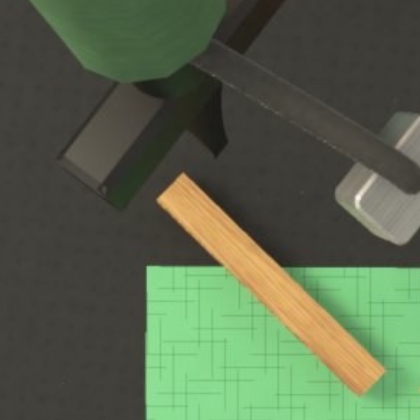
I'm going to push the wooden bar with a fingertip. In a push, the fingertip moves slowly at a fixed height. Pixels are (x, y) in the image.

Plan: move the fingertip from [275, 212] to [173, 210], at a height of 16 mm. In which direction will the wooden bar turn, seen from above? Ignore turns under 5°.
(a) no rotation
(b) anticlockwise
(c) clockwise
b
